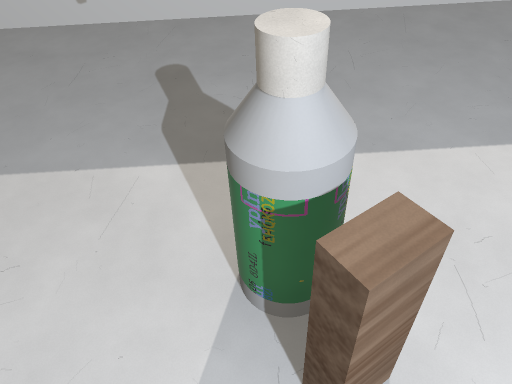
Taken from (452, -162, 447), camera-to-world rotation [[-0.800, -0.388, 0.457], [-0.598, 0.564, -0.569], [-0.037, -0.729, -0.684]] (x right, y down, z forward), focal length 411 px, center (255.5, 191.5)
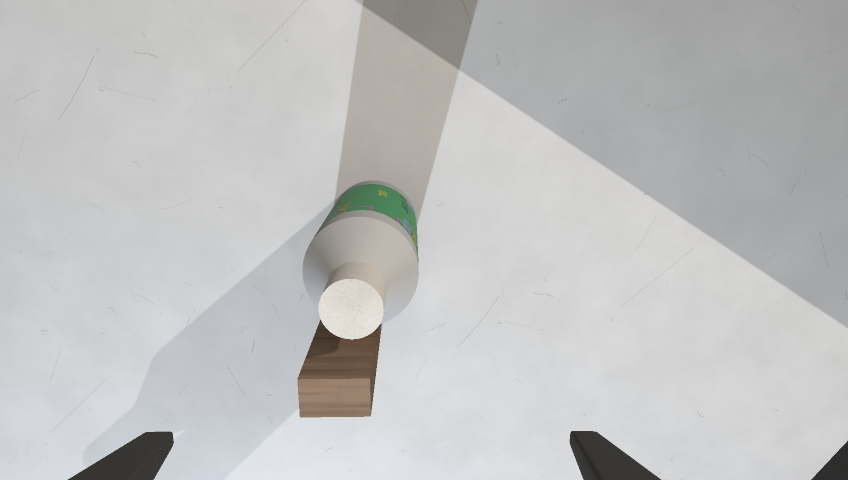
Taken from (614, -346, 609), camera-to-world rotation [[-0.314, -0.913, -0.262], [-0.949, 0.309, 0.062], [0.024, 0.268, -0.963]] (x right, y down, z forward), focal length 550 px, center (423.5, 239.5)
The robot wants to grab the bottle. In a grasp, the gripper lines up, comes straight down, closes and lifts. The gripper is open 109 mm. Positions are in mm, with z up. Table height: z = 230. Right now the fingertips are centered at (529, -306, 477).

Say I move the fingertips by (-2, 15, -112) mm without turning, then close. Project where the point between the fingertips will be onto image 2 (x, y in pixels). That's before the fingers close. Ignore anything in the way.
(360, 305)

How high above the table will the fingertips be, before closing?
135 mm

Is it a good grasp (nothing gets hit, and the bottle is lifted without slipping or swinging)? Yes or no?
Yes

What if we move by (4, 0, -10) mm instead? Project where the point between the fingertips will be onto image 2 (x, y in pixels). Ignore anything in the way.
(370, 406)

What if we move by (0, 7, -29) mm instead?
(359, 388)

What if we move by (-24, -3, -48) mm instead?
(412, 409)

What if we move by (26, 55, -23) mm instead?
(181, 372)

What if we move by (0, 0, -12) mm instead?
(376, 413)
